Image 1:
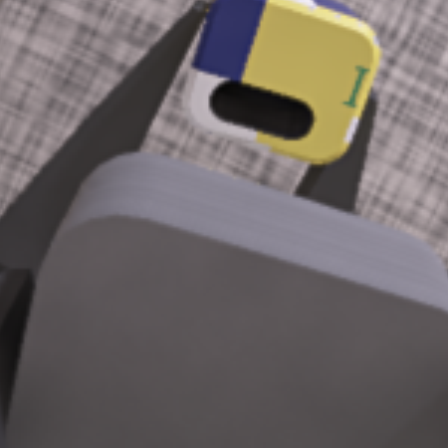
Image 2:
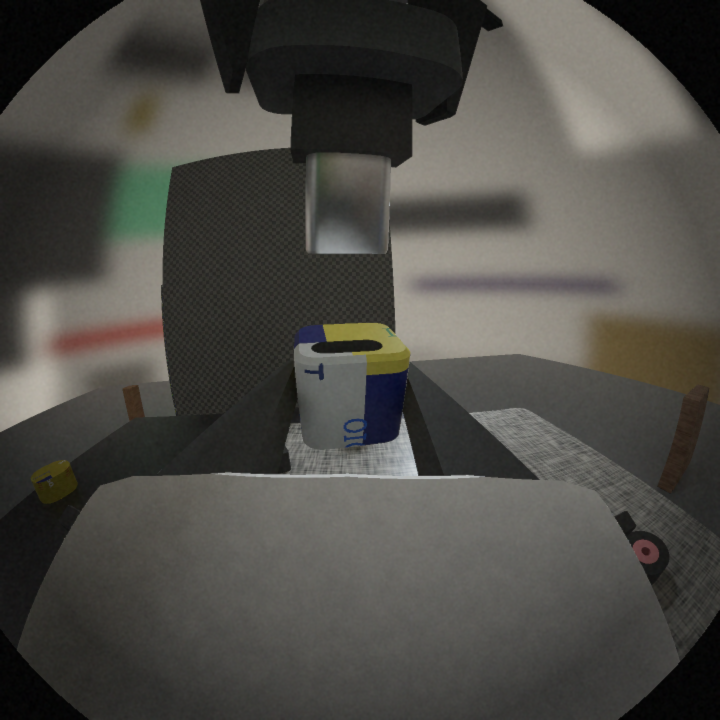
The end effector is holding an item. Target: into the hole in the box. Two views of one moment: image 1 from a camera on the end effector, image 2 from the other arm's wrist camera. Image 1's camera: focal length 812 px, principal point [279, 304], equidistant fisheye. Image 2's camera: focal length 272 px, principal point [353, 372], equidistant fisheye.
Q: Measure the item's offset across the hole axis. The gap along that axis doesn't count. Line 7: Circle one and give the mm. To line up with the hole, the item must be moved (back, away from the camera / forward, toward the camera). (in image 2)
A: Back, away from the camera, 9.3 mm
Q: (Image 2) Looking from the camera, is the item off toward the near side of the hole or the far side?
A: Near side
